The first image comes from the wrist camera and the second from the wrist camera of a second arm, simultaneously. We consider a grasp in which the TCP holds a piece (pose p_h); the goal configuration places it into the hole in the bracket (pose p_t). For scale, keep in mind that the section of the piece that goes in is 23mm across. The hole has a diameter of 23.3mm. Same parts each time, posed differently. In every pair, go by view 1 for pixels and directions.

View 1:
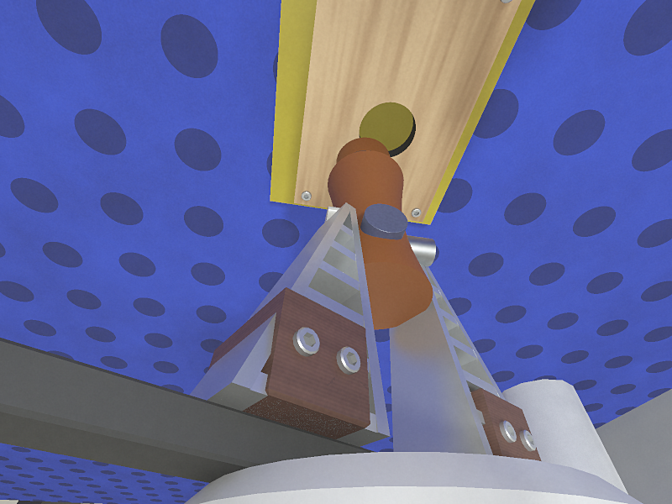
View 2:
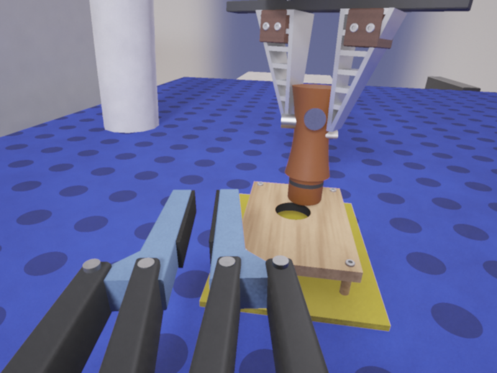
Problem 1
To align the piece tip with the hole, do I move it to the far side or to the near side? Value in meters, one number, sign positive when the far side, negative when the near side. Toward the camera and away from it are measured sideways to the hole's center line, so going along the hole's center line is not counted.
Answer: -0.009

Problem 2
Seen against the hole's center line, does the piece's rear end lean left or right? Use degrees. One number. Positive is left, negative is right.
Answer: 1

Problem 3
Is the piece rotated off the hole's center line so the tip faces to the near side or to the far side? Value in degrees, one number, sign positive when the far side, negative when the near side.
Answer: -2
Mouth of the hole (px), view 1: [387, 131]
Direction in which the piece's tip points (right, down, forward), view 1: [0.01, -0.70, 0.71]

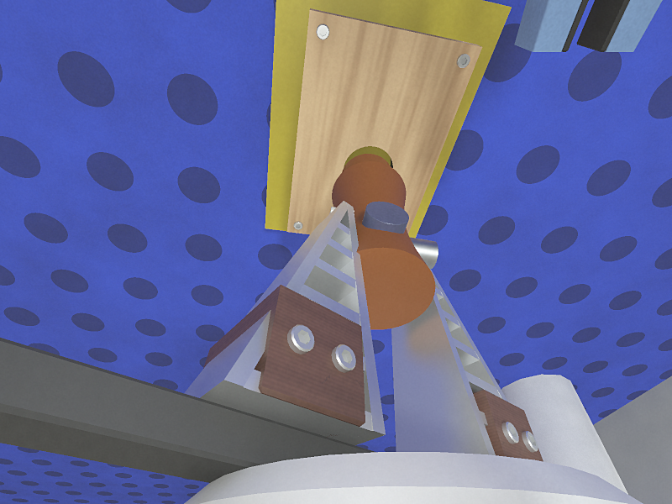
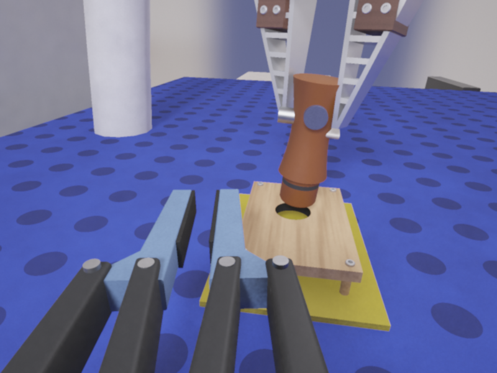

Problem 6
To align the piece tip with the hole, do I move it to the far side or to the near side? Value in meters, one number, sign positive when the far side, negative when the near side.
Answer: 0.001

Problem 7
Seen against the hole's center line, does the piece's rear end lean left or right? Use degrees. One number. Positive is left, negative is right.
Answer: 3

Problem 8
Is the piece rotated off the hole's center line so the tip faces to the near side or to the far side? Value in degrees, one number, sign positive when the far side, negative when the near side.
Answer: 5
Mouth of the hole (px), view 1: [368, 170]
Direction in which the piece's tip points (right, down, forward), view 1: [0.03, -0.59, 0.80]
